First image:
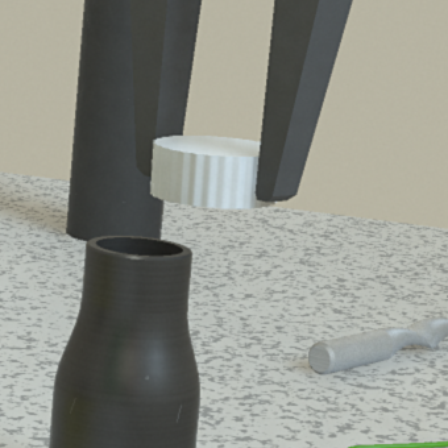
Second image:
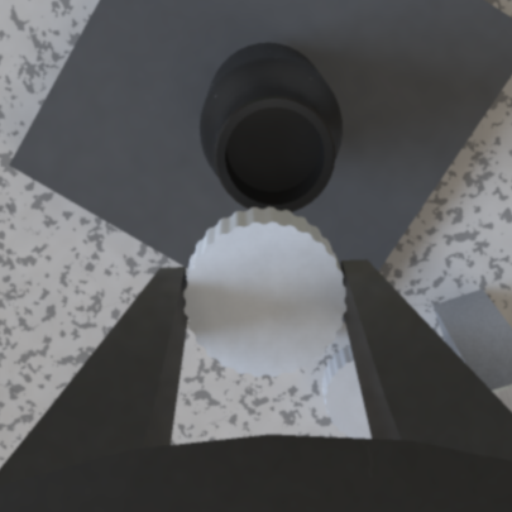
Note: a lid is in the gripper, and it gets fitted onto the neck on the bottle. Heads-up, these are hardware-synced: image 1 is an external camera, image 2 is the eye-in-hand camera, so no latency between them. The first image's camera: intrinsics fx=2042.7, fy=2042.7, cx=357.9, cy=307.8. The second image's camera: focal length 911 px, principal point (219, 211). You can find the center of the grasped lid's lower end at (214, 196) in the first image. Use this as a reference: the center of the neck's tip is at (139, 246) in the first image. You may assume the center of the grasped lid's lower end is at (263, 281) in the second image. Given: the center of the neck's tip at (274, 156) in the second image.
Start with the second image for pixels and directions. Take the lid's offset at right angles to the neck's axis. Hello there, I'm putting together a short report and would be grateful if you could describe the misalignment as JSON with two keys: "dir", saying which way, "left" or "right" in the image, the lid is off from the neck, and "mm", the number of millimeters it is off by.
{"dir": "left", "mm": 2.2}
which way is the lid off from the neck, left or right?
left
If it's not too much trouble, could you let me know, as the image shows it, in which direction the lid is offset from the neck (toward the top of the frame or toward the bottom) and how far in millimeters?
Toward the bottom of the frame, 22.5 mm
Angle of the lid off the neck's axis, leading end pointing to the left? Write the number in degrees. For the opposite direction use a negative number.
+0.8
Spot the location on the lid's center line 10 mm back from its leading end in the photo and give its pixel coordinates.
(264, 297)
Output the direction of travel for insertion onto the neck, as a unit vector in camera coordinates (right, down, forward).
[0.03, -0.25, 0.97]
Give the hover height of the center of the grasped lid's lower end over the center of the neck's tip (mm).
10.1
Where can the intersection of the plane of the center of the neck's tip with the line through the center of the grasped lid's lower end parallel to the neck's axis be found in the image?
(262, 265)
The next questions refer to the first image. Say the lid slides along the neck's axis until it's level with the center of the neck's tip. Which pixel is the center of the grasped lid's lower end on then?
(210, 239)
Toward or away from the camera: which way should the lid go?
Toward the camera
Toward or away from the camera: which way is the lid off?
Away from the camera
